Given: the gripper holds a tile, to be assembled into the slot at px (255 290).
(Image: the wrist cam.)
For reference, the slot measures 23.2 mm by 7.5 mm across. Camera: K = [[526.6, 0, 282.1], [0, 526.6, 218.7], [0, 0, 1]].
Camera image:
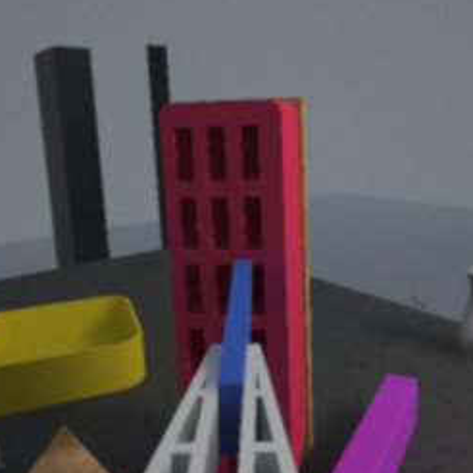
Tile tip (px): [243, 284]
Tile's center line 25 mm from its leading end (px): [240, 310]
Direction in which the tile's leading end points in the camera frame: [-0.04, -0.27, 0.96]
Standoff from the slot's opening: 4.1 mm
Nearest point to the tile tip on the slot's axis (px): [253, 293]
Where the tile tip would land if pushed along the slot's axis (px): [245, 281]
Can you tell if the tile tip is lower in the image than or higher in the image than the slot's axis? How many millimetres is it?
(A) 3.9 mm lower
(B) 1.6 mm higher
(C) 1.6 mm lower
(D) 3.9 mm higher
D
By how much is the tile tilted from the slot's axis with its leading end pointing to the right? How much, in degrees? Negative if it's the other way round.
-10
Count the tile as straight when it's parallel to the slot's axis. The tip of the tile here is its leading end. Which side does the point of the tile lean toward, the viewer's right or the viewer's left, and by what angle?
The viewer's left, 10°
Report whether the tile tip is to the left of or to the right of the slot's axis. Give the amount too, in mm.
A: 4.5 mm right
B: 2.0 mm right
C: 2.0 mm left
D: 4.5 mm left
D
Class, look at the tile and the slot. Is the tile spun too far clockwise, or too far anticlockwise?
clockwise
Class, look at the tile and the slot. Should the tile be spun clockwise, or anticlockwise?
anticlockwise
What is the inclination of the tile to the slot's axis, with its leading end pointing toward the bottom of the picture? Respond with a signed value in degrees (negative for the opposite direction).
-5
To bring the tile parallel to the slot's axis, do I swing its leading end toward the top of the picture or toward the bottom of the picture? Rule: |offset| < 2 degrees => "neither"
Down
